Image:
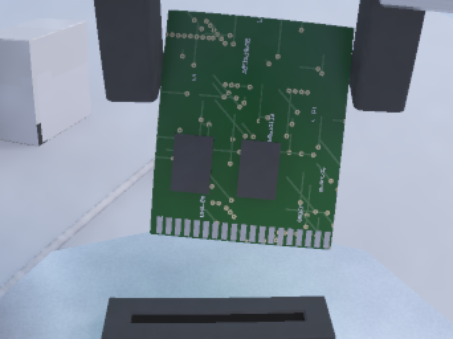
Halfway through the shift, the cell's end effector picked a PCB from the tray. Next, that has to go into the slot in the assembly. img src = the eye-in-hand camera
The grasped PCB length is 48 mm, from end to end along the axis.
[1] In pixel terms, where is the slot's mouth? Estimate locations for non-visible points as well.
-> (217, 316)

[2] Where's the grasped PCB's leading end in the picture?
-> (240, 241)

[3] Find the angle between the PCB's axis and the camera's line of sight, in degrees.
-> 76°

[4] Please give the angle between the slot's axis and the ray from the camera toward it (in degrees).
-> 51°

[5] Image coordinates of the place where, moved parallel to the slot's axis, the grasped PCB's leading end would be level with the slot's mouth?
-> (238, 317)

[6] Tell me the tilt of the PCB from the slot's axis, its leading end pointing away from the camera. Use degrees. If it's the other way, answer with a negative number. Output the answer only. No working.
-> -18

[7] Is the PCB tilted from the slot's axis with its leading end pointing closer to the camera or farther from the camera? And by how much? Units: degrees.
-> Closer, 18°

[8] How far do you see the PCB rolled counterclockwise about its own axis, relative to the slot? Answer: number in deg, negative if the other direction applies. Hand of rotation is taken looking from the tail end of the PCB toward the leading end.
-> -5

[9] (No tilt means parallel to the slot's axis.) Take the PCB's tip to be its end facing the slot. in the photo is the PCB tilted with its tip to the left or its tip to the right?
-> left
